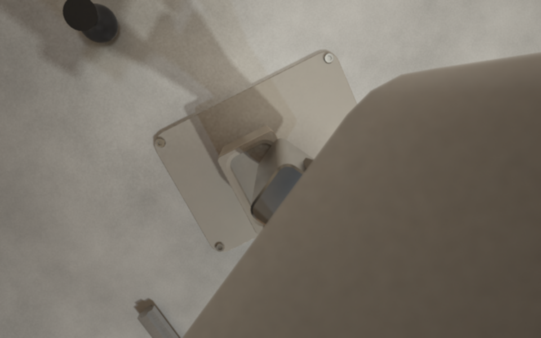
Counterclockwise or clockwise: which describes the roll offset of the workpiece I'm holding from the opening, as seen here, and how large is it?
Counterclockwise, 29°.
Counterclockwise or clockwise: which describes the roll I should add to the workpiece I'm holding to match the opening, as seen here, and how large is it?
Clockwise, 29°.
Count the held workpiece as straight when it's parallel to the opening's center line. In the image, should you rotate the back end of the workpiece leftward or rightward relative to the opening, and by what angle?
Rightward, 4°
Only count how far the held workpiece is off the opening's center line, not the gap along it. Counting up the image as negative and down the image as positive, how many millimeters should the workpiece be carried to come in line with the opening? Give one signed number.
+6.6 mm
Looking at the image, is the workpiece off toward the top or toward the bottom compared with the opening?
It's off toward the top of the image.
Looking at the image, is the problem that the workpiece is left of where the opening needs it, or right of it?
It's right of it.
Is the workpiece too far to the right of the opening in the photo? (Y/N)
Y
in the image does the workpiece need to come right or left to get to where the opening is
left
